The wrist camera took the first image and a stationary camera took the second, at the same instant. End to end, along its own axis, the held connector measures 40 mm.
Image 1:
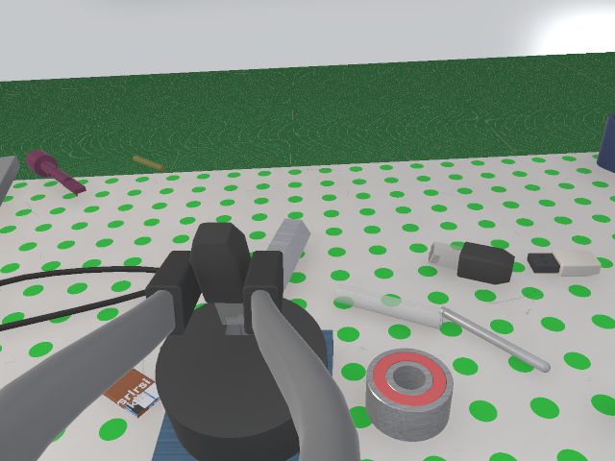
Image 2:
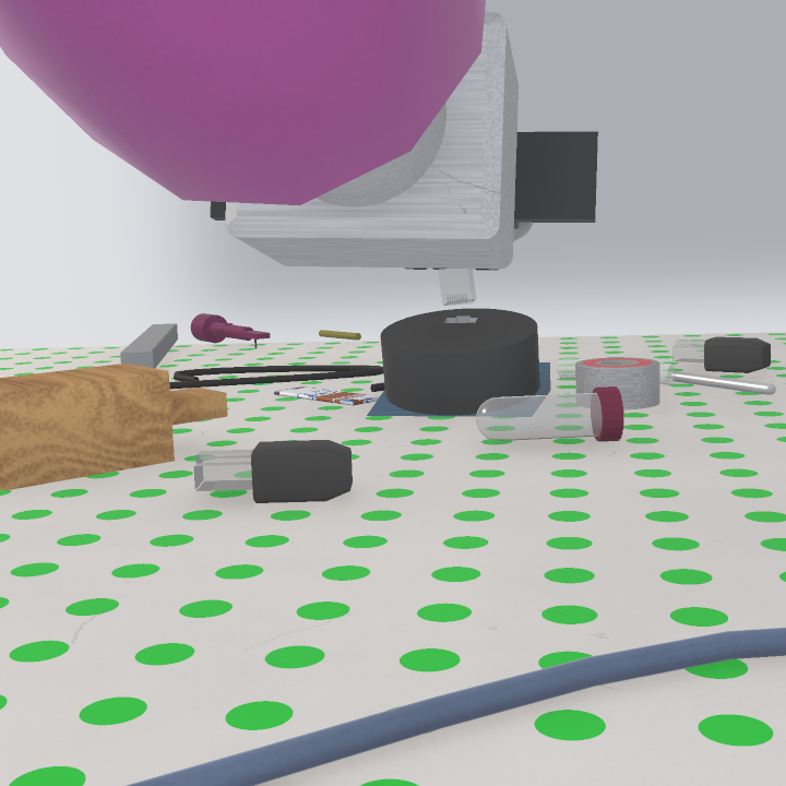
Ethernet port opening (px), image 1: (243, 327)
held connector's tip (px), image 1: (240, 317)
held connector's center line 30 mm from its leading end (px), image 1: (220, 255)
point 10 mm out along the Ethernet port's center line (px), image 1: (239, 308)
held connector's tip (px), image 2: (459, 302)
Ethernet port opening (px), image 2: (460, 320)
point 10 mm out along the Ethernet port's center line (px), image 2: (459, 295)
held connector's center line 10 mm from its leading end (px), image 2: (456, 276)
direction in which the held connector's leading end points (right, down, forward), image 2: [0.16, 0.94, 0.31]
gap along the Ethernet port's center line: 8 mm
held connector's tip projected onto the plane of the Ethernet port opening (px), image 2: (461, 321)
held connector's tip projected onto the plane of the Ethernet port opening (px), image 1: (243, 331)
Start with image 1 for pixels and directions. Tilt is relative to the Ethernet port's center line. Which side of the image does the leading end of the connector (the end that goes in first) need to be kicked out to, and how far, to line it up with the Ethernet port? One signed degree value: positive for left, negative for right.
4°
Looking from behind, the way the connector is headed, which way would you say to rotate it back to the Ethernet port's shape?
Counterclockwise.
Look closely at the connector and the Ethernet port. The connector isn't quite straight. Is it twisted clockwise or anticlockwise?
clockwise
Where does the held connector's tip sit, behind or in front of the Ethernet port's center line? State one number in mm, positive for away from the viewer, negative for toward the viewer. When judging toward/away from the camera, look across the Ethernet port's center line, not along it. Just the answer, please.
-2
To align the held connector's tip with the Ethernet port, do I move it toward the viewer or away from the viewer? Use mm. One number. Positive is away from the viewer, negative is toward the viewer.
2
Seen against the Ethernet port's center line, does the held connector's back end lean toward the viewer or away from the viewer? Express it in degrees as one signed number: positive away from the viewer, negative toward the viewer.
1
